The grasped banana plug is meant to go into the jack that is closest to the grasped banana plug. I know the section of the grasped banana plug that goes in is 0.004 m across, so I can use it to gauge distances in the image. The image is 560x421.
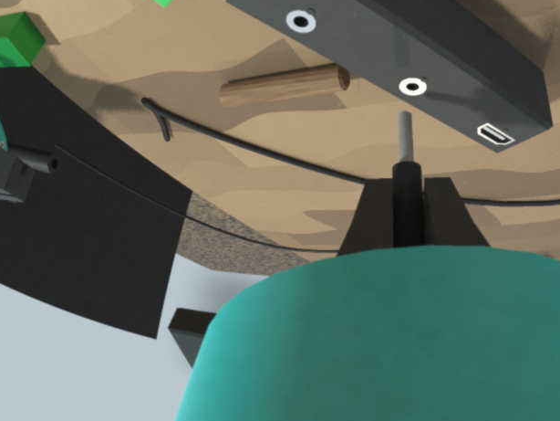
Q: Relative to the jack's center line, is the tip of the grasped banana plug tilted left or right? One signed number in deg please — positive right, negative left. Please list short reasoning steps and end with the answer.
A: Tip at (404, 113)
30 mm back along its center line: (408, 209)
If it were straight, that would be at (398, 209)
The difference has a component of 9.4 px right
At about 3.9 px/mm, that's 9.4 / 3.9 = 2.4 mm
Its back end leans asin(2.4 / 30) = 5° that way, so its tip points left
Answer: -5
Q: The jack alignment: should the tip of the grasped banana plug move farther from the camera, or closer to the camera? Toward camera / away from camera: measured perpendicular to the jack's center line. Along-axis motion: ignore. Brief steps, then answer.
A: Tip at (404, 113), jack at (412, 86)
Gap along the axis ≈ 8.8 mm
Pushed straight in, it lands at (406, 89)
Its miss has a component of 3.6 px farther from the camera
Scale that way ≈ 2.02 px/mm
Offset = 3.6 / 2.02 = 1.8 mm
Answer: Closer
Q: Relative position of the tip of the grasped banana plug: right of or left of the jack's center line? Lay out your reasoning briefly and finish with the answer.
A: Tip at (404, 113), jack at (412, 86)
Gap along the axis ≈ 8.8 mm
Pushed straight in, it lands at (406, 89)
Its miss has a component of 6.2 px left
Scale that way ≈ 3.29 px/mm
Offset = 6.2 / 3.29 = 1.9 mm
Answer: Left
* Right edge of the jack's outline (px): (419, 87)
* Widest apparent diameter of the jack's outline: 14 px
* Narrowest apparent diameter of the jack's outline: 9 px
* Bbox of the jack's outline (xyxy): [405, 82, 419, 91]
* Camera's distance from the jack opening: 12.7 cm
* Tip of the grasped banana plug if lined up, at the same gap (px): (411, 110)
